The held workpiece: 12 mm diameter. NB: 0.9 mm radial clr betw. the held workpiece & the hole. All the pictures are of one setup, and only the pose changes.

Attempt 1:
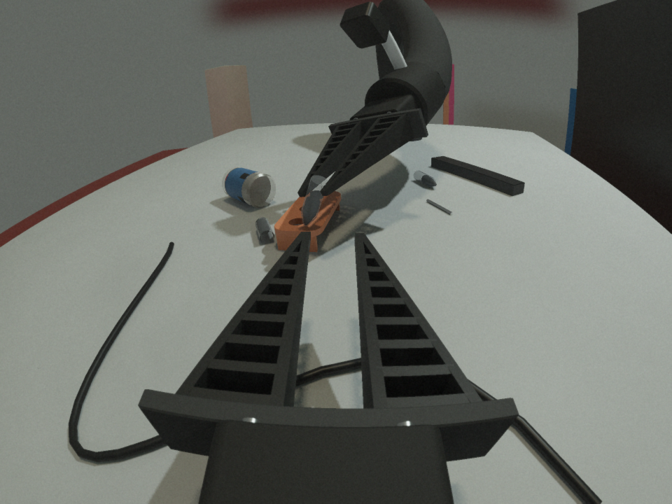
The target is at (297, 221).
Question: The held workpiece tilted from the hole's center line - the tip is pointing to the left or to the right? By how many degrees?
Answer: 18.0 deg left
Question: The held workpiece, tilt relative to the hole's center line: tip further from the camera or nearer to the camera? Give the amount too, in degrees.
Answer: 16.8 deg further

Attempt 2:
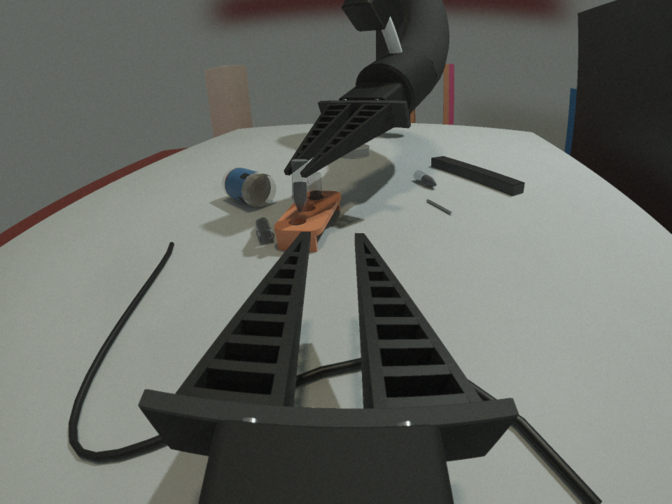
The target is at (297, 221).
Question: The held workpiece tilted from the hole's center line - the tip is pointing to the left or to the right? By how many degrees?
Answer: 5.6 deg left
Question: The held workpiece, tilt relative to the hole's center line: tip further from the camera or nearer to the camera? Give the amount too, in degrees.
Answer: 4.6 deg nearer

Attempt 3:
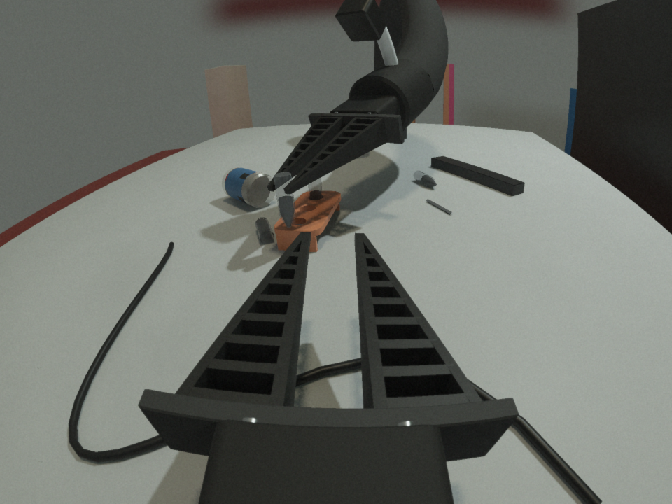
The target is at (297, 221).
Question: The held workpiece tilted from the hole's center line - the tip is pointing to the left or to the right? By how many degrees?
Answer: 0.4 deg right
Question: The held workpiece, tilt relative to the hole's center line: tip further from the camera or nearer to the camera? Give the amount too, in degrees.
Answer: 0.4 deg nearer

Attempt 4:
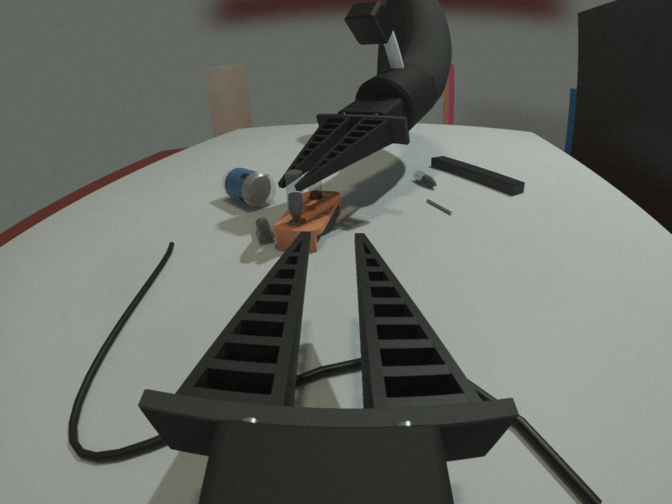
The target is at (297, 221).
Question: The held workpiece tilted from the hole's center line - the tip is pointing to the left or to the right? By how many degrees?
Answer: 2.6 deg left
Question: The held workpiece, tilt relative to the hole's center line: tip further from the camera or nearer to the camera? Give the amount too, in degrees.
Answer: 2.8 deg further

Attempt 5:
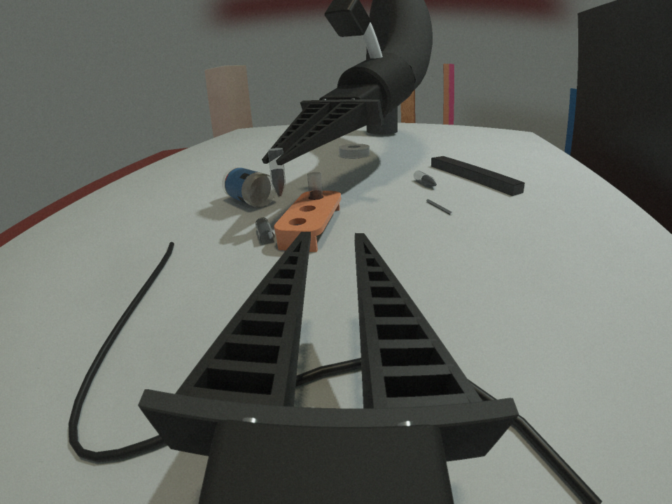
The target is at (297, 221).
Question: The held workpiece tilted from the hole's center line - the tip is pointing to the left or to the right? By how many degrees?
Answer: 1.4 deg left
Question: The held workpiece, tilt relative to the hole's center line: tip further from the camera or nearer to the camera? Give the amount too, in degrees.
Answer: 2.8 deg nearer

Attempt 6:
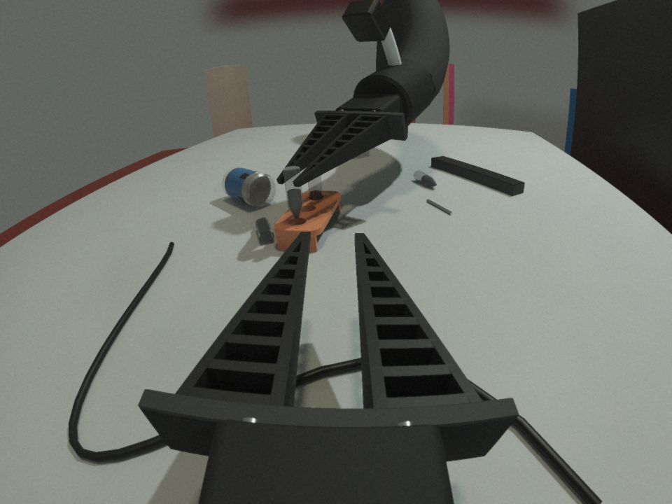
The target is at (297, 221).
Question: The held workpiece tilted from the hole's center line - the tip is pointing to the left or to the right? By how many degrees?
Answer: 0.0 deg
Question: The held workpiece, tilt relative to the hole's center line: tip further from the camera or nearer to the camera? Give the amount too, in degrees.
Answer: 0.0 deg

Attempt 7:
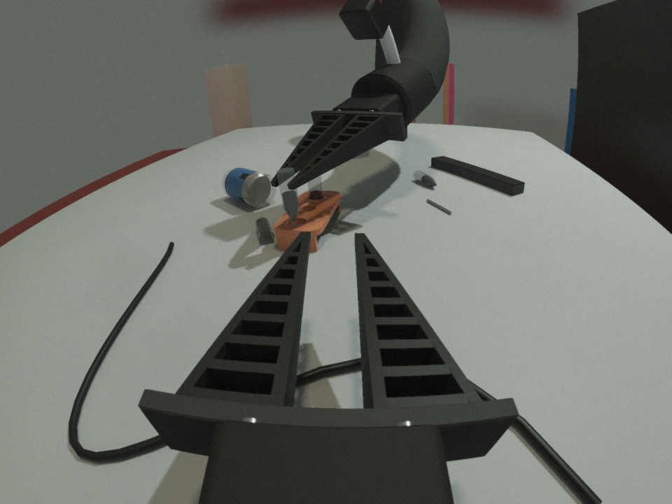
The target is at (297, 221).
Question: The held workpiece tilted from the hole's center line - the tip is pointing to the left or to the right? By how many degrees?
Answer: 3.1 deg right
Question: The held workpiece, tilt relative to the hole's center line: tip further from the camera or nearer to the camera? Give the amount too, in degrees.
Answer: 1.0 deg further
